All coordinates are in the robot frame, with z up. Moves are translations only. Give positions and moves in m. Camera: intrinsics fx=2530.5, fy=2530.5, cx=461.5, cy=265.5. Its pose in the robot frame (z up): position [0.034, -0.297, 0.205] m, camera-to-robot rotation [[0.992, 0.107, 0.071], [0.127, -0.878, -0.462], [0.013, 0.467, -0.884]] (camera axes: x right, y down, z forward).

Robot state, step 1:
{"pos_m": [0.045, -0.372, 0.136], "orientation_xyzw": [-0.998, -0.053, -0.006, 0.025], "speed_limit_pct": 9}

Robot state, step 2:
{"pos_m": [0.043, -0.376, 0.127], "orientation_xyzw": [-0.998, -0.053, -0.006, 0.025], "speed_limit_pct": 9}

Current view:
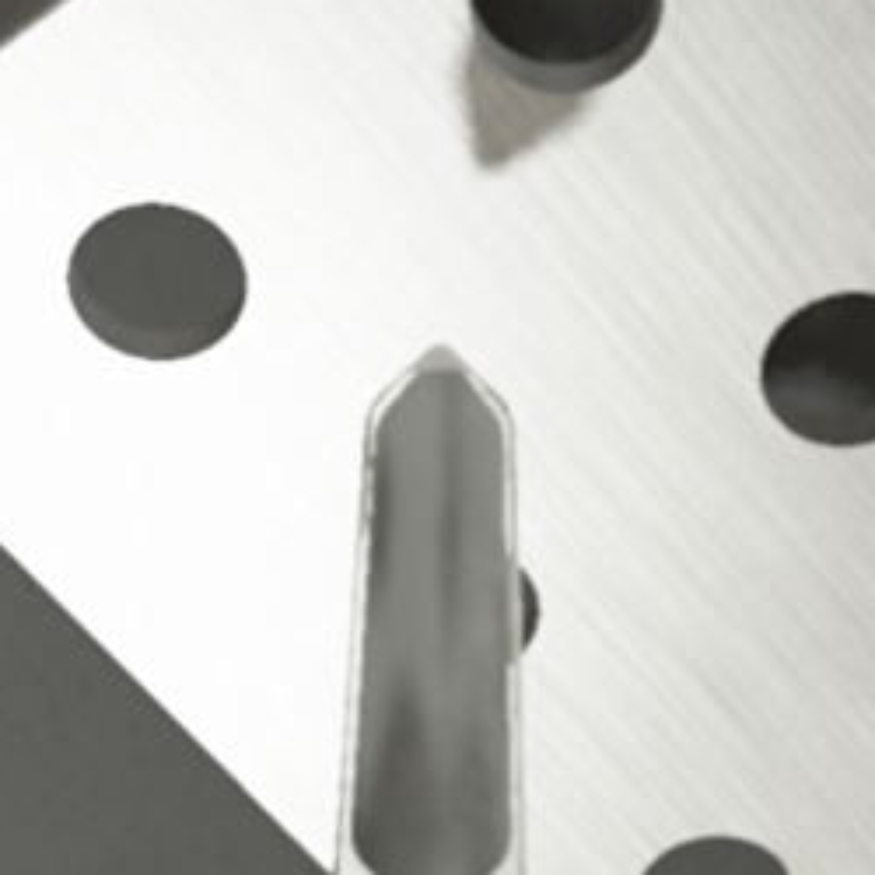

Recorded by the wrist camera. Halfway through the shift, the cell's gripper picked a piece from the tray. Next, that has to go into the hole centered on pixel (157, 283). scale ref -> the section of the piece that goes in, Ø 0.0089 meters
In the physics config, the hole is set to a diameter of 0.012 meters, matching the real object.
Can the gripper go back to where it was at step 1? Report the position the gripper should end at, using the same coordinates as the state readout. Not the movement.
[0.045, -0.372, 0.136]
